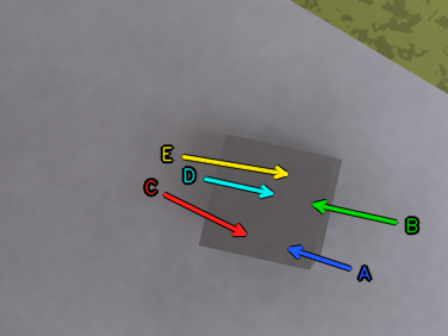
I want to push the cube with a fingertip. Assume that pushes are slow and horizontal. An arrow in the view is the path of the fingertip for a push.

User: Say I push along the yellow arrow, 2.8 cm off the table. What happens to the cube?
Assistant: It slides, and turns clockwise by about 30° (seen from above).
